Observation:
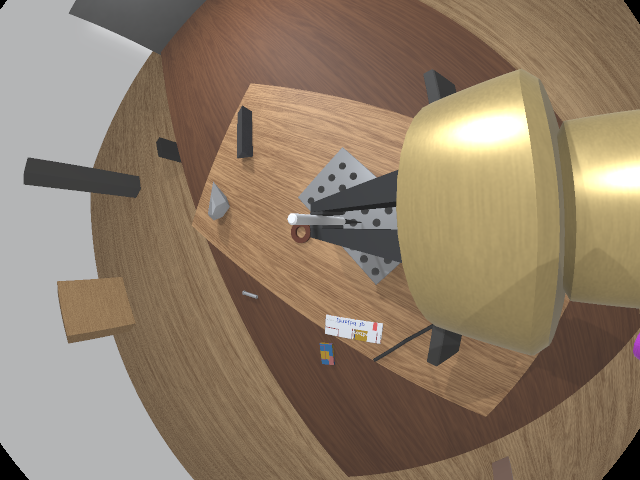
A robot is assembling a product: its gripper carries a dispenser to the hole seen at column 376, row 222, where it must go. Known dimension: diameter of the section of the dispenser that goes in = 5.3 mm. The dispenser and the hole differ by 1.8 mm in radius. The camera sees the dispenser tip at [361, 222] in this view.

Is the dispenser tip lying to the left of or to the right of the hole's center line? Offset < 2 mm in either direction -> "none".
Left
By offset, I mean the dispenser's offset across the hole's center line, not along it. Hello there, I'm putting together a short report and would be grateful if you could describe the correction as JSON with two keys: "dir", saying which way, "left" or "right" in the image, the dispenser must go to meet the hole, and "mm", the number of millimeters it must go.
{"dir": "right", "mm": 17}
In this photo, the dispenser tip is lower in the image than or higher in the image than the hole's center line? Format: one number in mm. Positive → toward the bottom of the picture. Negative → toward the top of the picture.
-1
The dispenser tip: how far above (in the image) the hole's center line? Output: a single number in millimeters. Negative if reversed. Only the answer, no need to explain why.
1
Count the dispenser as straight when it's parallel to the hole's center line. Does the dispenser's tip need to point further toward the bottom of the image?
Yes
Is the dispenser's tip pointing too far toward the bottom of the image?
No
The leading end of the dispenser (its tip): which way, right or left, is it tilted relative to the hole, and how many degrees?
Right, 4°
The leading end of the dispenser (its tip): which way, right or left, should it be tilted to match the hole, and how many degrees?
Left, 4°
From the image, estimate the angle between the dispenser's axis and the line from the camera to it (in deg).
18
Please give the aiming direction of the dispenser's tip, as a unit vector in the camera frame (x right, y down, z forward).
[0.49, 0.00, 0.87]
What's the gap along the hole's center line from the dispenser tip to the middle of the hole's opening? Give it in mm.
Can't tell exactly from nearly end-on: probably 0 to 23 mm. A side view would settle it.
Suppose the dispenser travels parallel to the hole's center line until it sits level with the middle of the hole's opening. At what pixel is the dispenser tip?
[361, 222]
